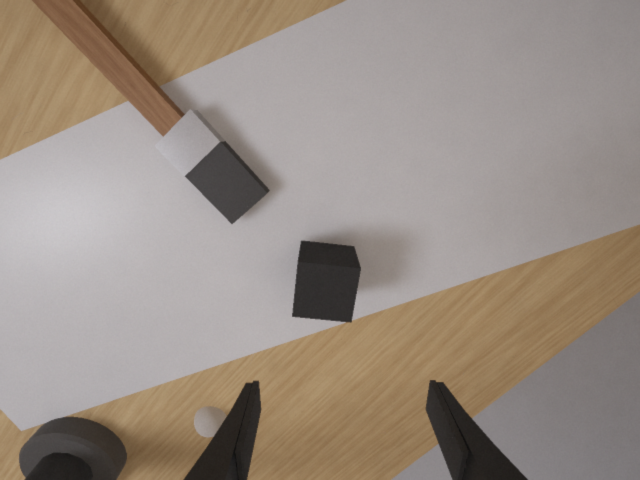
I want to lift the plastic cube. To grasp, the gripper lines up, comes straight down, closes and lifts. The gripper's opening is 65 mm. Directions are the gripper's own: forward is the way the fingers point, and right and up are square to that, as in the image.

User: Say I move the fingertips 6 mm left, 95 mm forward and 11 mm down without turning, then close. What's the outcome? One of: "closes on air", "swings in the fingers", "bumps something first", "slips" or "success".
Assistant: success
